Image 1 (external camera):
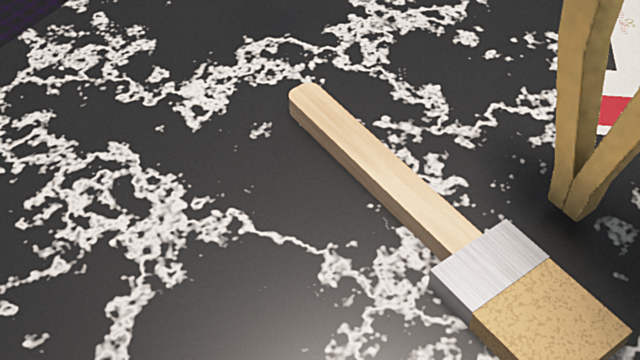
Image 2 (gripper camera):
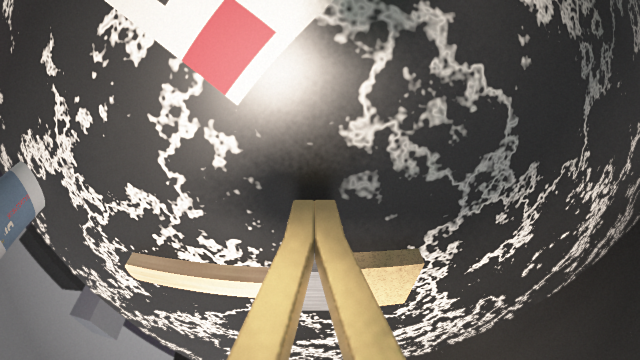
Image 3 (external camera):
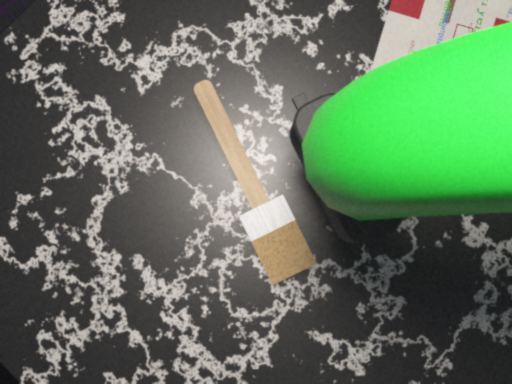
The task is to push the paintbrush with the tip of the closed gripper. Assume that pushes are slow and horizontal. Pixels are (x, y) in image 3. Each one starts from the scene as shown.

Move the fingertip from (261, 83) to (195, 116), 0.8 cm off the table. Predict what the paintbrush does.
It slides, and turns counterclockwise by about 15° (seen from above).

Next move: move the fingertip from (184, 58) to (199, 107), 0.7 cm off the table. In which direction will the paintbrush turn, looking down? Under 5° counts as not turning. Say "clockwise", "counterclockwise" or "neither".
neither

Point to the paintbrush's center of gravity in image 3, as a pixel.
(257, 198)

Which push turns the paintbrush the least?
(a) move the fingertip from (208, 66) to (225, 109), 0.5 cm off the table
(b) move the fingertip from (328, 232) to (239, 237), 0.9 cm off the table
(a)

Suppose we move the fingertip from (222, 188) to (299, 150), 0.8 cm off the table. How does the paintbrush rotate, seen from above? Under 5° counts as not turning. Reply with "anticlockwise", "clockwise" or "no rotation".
clockwise

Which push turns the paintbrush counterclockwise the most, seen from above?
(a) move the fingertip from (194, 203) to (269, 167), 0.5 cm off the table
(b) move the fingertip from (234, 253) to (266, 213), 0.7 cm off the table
(b)
